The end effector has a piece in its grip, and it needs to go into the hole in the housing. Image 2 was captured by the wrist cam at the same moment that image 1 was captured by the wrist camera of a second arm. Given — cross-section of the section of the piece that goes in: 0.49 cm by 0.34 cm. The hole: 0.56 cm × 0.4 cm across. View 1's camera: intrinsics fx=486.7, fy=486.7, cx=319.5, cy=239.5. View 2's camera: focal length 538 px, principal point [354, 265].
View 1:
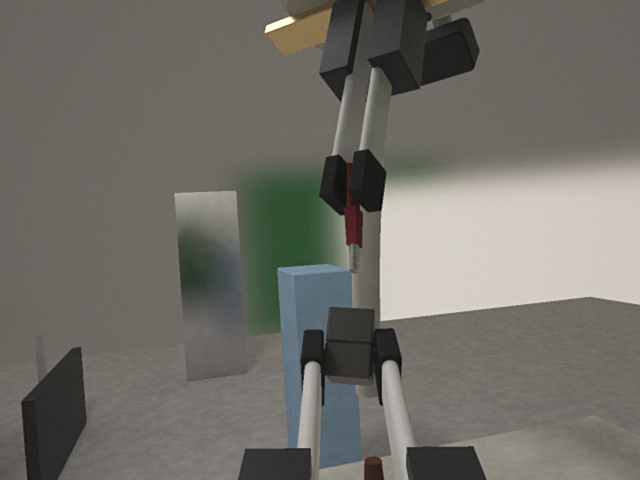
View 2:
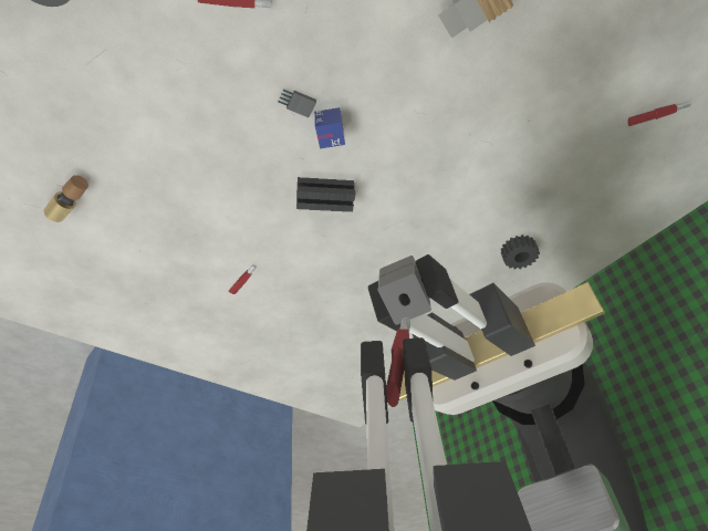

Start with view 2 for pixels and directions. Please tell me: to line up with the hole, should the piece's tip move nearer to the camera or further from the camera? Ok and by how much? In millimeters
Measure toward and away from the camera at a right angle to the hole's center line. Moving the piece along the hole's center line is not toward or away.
Nearer, 2 mm
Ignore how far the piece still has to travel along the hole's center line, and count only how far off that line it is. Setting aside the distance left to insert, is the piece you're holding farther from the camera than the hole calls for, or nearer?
Farther
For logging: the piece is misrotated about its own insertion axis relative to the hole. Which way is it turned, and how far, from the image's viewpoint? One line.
clockwise 21 degrees
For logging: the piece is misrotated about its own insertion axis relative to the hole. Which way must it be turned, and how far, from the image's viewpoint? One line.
counterclockwise 21 degrees
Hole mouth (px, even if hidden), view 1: [354, 315]
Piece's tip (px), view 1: [354, 271]
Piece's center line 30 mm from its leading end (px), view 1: [353, 204]
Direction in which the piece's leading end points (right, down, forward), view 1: [-0.01, 0.89, -0.46]
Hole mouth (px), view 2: [404, 299]
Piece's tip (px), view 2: [406, 322]
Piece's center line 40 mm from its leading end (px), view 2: [395, 379]
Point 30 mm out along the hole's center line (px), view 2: [406, 333]
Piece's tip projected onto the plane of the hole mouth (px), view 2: [405, 305]
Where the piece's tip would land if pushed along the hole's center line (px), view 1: [351, 313]
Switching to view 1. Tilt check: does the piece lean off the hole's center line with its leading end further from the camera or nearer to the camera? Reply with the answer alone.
Nearer
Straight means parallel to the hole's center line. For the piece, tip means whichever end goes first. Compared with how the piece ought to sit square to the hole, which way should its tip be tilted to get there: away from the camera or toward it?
Away from the camera
